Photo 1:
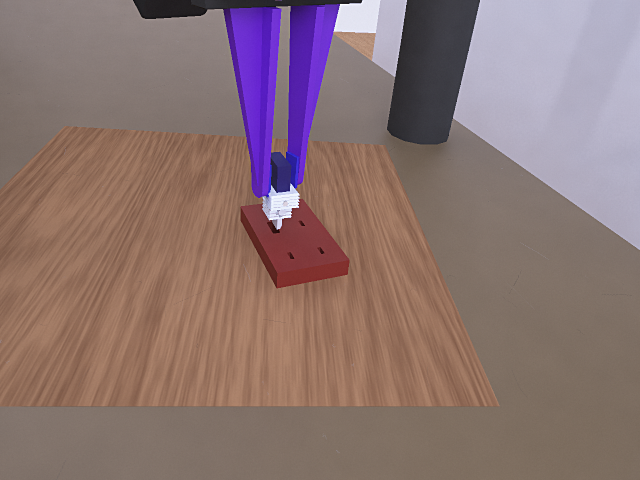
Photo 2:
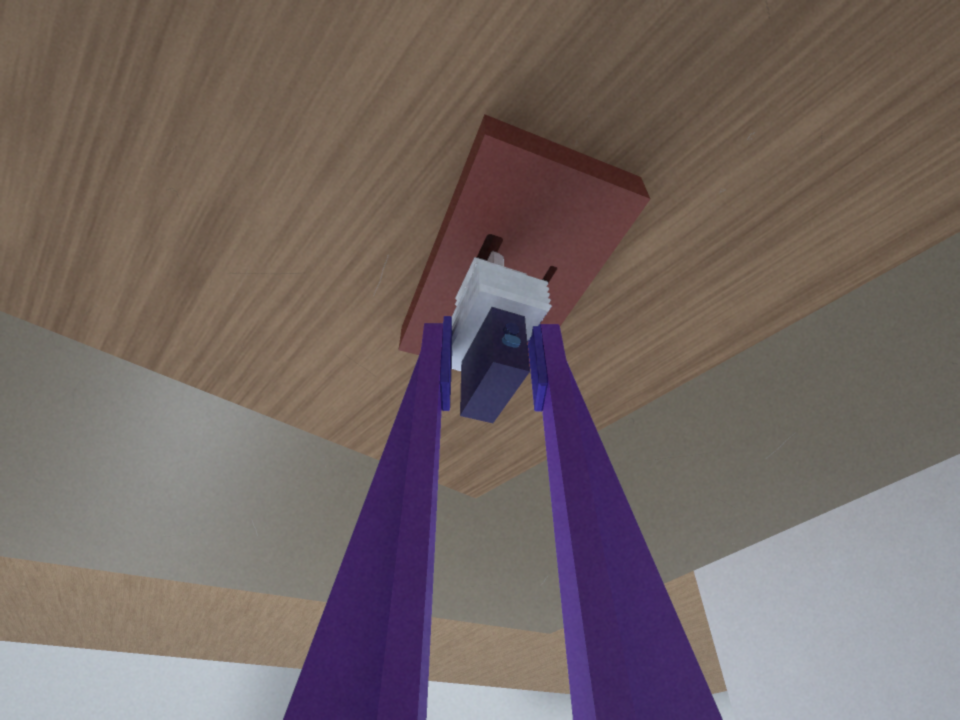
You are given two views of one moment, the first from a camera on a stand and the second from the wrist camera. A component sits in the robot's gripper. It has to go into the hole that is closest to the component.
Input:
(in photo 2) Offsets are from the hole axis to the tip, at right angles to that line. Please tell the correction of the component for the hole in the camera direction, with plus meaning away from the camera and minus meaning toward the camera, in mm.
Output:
-1.8 mm
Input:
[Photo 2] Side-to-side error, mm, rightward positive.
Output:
0.9 mm
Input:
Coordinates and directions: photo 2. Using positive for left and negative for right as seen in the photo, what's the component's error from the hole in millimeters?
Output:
-0.9 mm
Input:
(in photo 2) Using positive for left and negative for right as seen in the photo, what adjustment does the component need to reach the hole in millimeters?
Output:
+0.9 mm
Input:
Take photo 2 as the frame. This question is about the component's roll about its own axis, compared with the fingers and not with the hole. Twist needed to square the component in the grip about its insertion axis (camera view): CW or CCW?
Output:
CCW
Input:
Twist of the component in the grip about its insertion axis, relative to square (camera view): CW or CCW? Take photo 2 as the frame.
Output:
CW
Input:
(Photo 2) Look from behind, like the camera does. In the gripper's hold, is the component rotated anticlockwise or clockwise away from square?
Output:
It's rotated clockwise by 20 degrees.
